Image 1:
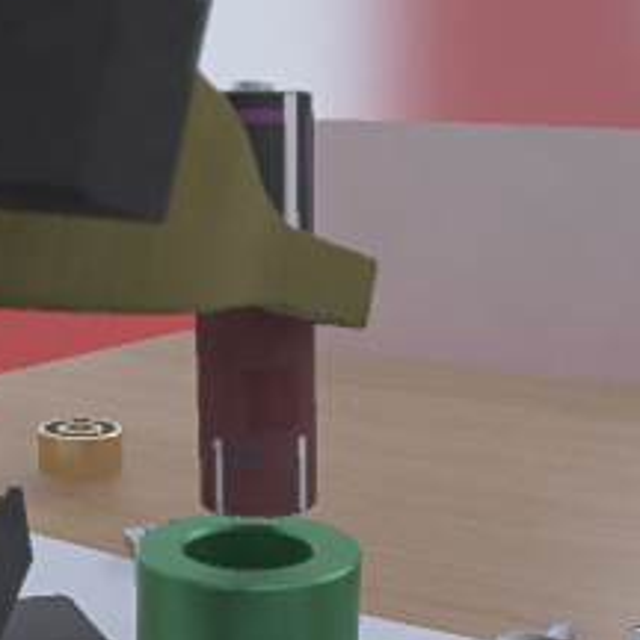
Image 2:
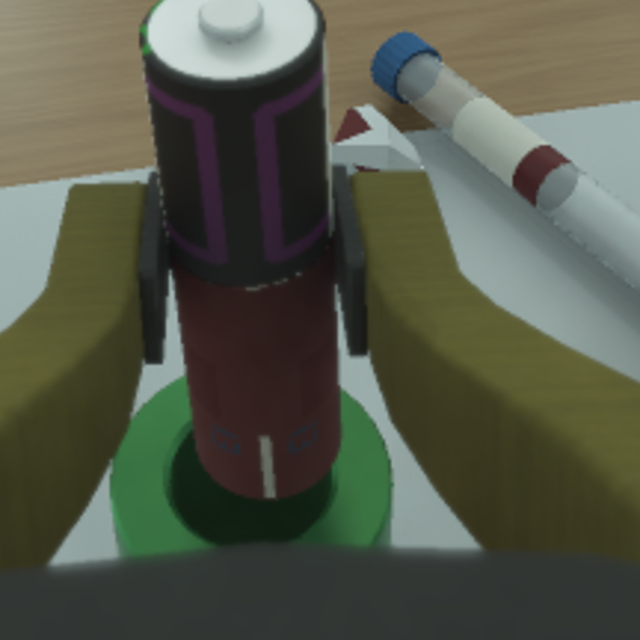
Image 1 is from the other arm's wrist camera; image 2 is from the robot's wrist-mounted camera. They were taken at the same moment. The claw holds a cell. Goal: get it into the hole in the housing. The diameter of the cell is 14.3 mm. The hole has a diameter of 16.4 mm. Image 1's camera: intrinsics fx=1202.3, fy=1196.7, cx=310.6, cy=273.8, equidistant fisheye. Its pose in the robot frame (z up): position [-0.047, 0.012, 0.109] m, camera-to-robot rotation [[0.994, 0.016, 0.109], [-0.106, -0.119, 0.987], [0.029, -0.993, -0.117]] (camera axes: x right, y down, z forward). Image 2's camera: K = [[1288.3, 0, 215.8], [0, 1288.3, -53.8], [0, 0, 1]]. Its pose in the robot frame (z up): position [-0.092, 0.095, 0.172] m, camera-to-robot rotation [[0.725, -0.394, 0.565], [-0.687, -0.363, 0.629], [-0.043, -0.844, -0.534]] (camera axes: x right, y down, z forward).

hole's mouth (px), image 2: (250, 471)

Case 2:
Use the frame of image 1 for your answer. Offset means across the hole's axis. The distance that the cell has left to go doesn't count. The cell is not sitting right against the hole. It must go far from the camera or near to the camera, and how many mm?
Far from the camera, by 1.6 mm.

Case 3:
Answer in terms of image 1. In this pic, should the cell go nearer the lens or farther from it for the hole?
Farther
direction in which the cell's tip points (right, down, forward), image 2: [0.08, 0.83, 0.55]
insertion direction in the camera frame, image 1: [-0.03, 0.99, 0.12]
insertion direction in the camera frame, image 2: [0.04, 0.84, 0.53]
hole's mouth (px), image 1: (248, 545)
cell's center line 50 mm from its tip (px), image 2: (231, 24)
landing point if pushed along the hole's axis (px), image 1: (258, 550)
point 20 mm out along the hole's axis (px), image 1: (251, 391)

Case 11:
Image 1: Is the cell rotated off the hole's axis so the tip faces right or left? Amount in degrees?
right, 2.2°

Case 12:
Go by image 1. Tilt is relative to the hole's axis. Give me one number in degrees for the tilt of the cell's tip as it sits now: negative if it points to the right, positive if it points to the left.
-2.2°
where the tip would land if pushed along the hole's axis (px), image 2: (269, 474)
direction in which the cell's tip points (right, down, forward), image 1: [0.01, 0.99, 0.11]
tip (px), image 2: (268, 435)
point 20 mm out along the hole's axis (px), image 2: (244, 335)
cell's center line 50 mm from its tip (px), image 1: (252, 91)
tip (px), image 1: (259, 503)

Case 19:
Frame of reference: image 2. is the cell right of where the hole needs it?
yes

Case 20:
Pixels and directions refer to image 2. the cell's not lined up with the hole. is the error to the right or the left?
to the right

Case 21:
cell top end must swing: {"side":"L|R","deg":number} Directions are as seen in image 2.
{"side":"R","deg":2.1}

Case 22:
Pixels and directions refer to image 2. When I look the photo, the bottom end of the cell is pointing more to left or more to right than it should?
right
